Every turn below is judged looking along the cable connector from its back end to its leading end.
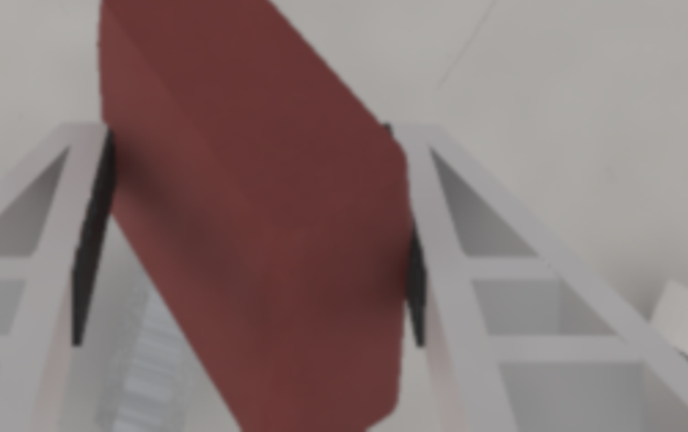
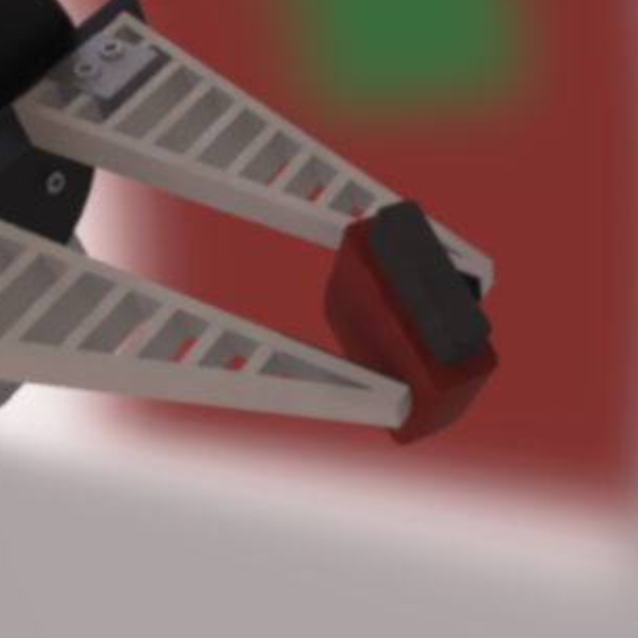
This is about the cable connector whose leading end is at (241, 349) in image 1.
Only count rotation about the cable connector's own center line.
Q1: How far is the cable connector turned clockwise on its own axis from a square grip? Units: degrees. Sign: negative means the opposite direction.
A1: -31

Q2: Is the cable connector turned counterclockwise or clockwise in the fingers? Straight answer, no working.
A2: counterclockwise
